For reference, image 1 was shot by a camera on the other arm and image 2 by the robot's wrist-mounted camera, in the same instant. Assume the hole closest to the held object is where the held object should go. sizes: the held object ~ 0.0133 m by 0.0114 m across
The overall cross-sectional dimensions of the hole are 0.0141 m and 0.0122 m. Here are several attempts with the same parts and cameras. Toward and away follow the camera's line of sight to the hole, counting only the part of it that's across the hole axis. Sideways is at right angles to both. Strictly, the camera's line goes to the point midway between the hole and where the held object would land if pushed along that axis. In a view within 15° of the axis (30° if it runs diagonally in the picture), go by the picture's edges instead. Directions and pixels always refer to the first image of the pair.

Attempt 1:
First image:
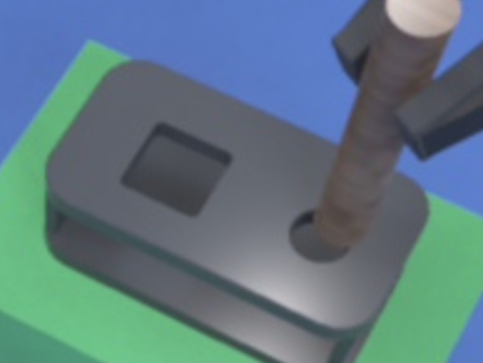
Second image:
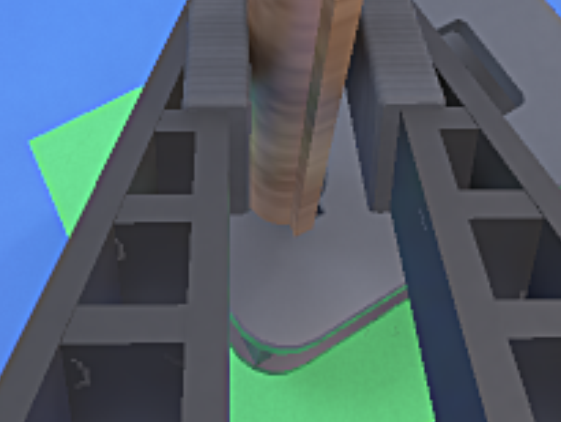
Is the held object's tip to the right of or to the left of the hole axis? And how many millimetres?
Right, 3.1 mm
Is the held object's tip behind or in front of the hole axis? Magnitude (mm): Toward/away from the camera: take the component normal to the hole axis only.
Behind, 2.1 mm
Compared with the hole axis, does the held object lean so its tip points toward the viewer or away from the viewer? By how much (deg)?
Away, 2°
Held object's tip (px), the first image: (341, 222)

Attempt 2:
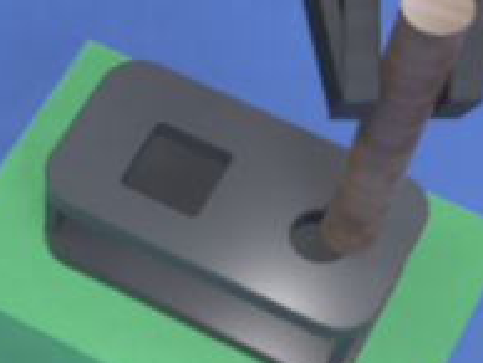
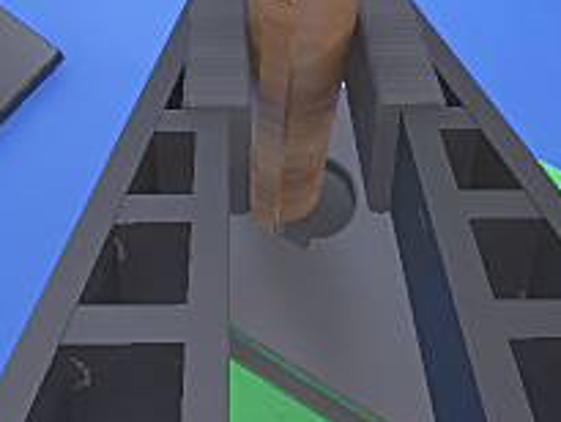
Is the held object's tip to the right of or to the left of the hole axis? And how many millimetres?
Right, 5.2 mm
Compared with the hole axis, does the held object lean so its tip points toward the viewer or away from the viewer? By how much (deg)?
0°
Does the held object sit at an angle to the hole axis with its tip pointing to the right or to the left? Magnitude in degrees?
0°
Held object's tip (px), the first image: (349, 231)

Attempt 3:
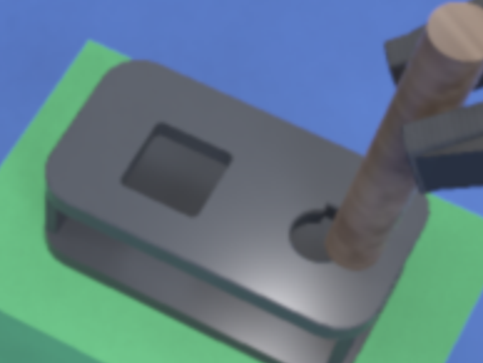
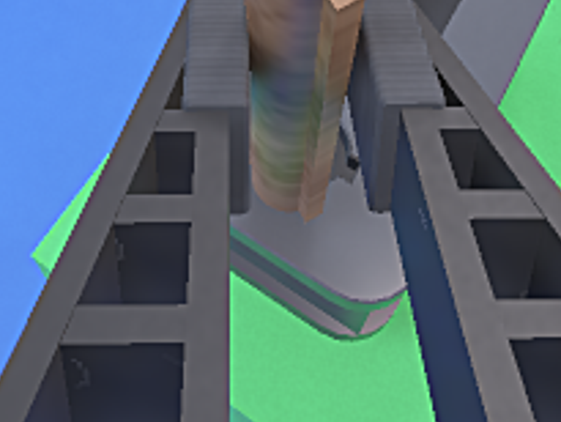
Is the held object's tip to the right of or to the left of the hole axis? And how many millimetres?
Right, 6.9 mm
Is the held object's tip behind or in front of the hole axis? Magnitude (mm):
In front, 1.3 mm
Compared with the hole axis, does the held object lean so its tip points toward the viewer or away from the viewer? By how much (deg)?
0°
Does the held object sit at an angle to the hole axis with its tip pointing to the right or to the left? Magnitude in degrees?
Left, 3°
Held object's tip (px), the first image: (353, 245)
